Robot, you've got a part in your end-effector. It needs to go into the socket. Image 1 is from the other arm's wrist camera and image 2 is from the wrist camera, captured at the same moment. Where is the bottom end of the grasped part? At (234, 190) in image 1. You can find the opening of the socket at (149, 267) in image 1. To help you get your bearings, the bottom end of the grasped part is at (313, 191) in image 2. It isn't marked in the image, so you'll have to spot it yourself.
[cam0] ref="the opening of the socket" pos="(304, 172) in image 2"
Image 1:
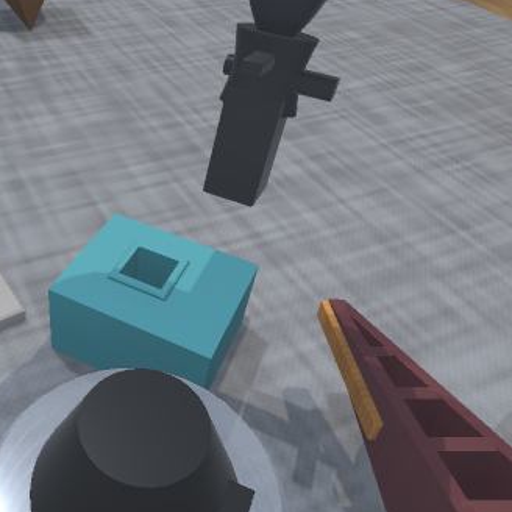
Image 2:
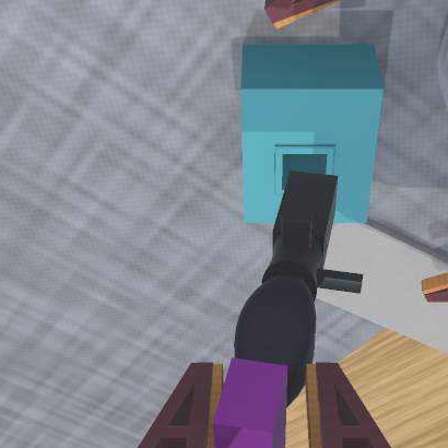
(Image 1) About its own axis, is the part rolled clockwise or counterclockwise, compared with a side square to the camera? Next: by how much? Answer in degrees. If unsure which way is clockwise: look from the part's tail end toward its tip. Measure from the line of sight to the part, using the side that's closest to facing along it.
Clockwise, 11 degrees
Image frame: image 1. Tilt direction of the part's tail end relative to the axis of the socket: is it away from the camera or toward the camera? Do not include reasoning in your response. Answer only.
Away
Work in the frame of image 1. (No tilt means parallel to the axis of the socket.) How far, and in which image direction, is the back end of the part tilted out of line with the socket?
3° to the right
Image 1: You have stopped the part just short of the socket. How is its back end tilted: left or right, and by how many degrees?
Right, 3°
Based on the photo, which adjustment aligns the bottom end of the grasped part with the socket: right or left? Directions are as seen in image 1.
Left
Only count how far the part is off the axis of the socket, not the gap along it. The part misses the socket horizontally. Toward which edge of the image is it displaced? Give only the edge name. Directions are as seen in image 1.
right
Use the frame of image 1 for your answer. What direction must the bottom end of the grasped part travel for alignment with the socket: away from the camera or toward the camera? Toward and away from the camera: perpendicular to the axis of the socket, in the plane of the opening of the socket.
Away
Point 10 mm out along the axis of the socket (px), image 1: (153, 235)
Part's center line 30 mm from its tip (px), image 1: (277, 31)
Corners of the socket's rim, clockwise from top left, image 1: (139, 246), (179, 261), (160, 289), (118, 272)
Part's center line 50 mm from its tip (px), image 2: (268, 371)
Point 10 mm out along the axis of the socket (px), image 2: (305, 196)
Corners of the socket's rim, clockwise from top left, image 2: (282, 153), (327, 153), (324, 189), (281, 189)
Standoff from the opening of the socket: 28.8 mm
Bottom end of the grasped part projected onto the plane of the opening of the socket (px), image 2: (308, 116)
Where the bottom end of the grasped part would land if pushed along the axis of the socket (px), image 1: (211, 292)
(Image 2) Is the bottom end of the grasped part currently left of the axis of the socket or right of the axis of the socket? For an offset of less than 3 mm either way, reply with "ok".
ok
